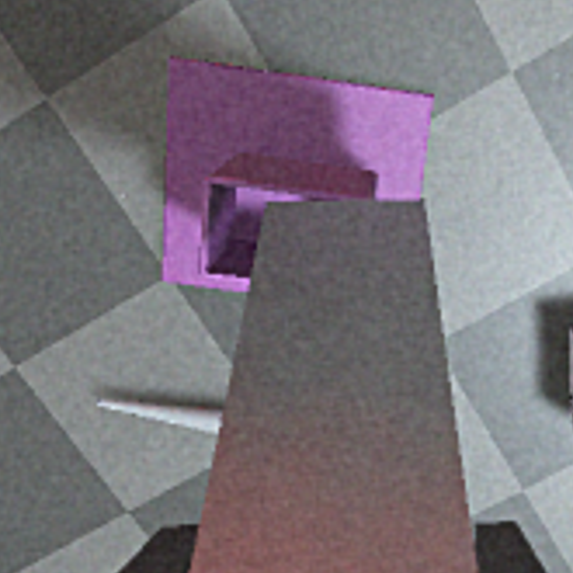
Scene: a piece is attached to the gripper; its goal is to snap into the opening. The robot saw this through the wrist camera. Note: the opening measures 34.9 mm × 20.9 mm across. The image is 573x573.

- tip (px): [348, 243]
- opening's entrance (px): [283, 239]
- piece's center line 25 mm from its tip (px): [346, 294]
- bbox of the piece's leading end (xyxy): [266, 198, 425, 286]
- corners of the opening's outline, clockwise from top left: [209, 182], [364, 204], [354, 292], [205, 272]
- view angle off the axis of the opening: 15°
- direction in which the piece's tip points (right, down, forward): [-0.07, -0.56, 0.83]
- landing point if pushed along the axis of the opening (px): [351, 233]
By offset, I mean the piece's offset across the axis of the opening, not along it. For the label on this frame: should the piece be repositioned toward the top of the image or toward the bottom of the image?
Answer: Bottom
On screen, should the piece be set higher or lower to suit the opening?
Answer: lower
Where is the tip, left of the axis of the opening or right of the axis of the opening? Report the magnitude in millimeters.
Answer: 16 mm right
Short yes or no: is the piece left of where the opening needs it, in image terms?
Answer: No
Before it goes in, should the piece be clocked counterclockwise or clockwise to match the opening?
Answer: clockwise
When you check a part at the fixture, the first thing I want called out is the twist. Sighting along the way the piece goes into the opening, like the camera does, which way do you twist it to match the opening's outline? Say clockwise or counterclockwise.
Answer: clockwise
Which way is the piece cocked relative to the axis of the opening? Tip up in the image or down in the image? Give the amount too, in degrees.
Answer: 11° up
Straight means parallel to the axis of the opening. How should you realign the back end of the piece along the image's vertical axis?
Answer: Tilt it up
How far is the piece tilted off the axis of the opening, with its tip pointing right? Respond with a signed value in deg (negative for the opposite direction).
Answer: -3
